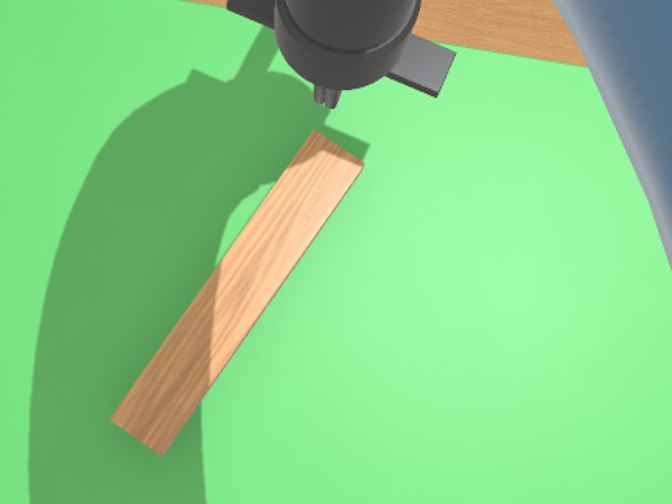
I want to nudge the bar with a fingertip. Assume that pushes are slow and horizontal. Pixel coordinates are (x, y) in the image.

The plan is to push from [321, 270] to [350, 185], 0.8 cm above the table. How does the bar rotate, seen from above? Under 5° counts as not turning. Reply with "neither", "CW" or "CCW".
neither
